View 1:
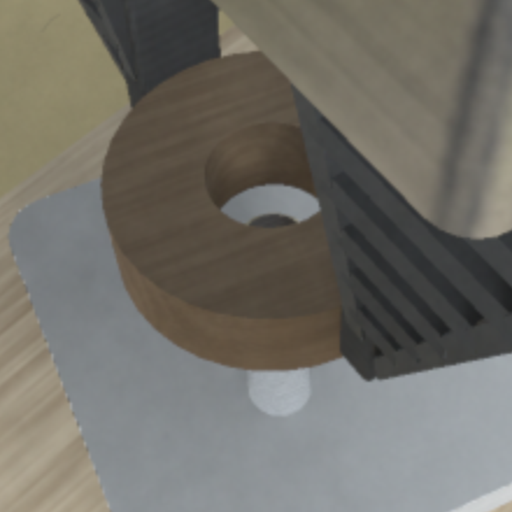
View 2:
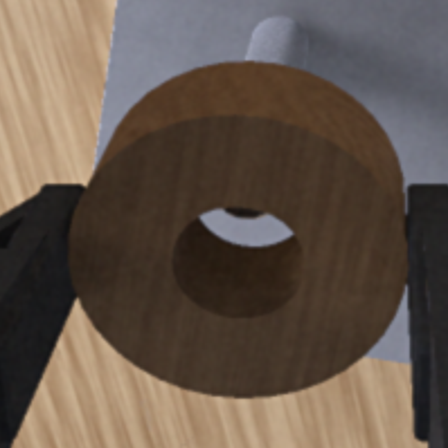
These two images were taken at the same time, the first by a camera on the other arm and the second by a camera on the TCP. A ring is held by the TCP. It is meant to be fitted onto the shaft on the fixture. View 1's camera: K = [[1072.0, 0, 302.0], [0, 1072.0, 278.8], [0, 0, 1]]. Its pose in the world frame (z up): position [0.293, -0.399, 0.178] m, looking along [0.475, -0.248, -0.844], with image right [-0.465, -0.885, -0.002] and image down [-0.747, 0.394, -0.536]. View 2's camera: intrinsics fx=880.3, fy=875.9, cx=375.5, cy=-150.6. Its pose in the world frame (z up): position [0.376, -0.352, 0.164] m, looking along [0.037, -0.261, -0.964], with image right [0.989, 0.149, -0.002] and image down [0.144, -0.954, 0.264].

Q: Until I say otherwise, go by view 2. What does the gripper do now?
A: It's lined up and straight, so slide it straight on.
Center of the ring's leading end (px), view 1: (273, 233)
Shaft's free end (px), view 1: (273, 241)
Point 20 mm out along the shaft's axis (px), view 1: (269, 149)
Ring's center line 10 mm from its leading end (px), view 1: (271, 189)
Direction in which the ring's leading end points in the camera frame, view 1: [0.00, 0.54, 0.84]
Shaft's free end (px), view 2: (246, 191)
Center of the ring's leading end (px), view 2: (252, 196)
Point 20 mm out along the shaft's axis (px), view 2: (222, 296)
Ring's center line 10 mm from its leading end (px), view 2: (242, 244)
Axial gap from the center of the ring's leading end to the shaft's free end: 0.2 mm
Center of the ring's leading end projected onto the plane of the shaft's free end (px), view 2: (252, 195)
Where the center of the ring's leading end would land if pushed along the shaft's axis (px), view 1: (273, 234)
